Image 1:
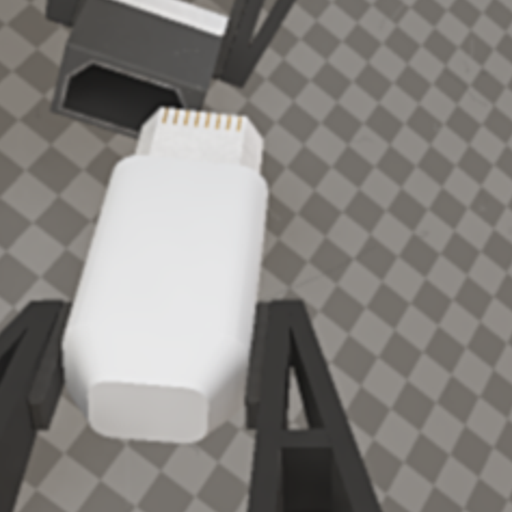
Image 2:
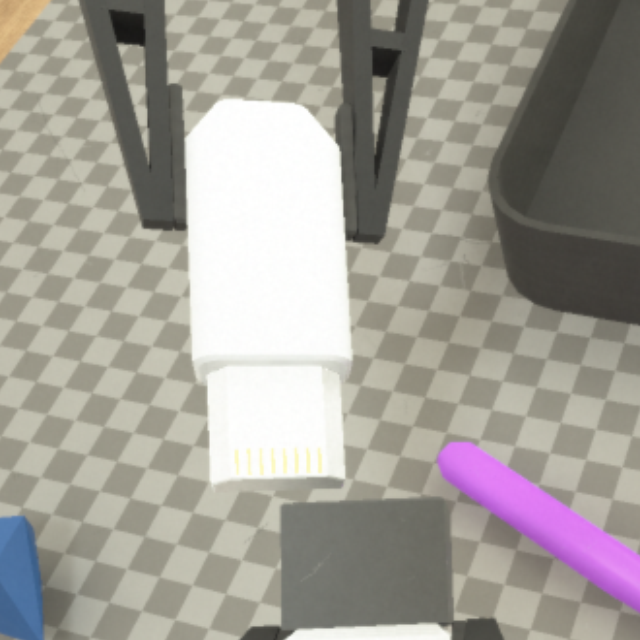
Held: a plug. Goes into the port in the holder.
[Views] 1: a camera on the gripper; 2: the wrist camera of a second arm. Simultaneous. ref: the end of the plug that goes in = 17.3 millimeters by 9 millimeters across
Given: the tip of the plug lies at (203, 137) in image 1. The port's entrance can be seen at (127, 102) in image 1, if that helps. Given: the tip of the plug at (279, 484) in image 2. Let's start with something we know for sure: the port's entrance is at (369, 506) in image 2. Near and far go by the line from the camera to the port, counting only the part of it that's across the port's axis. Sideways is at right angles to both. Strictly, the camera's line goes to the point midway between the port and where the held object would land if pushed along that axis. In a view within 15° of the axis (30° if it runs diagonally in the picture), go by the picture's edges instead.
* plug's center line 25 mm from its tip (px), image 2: (271, 306)
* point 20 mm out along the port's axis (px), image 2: (366, 363)
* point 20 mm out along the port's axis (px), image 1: (97, 182)
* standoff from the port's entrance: 0.35 cm

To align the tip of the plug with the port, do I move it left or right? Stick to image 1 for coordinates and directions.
left

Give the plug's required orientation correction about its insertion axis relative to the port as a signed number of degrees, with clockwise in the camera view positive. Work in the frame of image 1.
14°
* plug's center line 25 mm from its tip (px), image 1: (180, 248)
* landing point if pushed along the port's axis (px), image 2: (279, 509)
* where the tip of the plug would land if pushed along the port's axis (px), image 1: (206, 124)

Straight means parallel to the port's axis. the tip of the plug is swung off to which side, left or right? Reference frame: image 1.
left

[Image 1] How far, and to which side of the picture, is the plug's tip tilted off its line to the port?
2° to the left

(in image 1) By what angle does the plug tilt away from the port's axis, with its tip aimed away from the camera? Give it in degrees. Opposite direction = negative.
0
